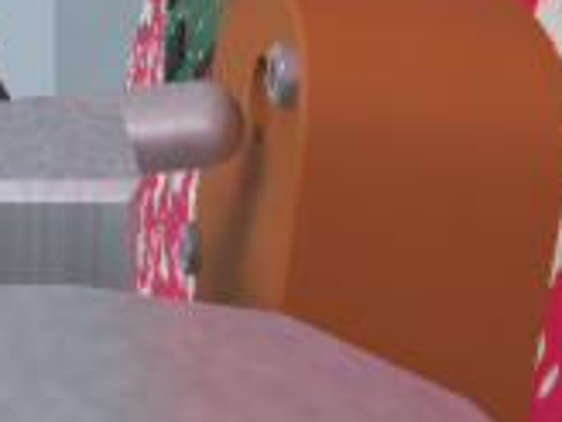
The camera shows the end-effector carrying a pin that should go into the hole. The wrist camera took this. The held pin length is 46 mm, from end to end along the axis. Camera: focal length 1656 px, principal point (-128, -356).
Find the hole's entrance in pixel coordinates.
(259, 98)
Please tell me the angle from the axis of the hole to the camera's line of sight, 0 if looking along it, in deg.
77 degrees
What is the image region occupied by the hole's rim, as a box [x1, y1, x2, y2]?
[250, 54, 270, 143]
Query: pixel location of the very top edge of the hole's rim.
(262, 54)
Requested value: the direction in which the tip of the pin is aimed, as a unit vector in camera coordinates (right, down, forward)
[0.99, -0.13, -0.08]
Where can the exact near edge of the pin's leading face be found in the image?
(245, 120)
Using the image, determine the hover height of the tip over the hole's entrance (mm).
2.0 mm
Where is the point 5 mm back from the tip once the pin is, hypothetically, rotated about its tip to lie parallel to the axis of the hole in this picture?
(189, 113)
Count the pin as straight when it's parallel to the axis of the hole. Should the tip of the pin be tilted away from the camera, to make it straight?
Yes
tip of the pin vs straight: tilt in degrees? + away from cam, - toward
-7°
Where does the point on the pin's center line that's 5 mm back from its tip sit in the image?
(189, 125)
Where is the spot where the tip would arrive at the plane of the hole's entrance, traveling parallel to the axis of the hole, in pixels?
(265, 122)
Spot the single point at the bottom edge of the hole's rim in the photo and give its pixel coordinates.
(257, 143)
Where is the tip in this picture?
(243, 119)
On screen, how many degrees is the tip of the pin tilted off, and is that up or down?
12°, up
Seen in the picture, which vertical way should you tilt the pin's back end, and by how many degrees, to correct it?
Up, 12°
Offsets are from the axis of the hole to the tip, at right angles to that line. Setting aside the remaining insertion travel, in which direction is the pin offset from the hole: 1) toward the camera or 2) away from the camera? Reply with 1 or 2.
1
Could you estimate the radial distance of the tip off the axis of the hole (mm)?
3.4 mm
